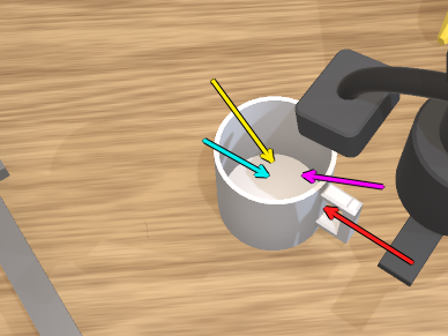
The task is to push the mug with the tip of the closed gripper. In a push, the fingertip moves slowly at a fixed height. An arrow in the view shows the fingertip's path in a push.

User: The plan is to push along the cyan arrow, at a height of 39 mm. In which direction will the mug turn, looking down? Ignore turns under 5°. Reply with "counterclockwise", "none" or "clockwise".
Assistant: none
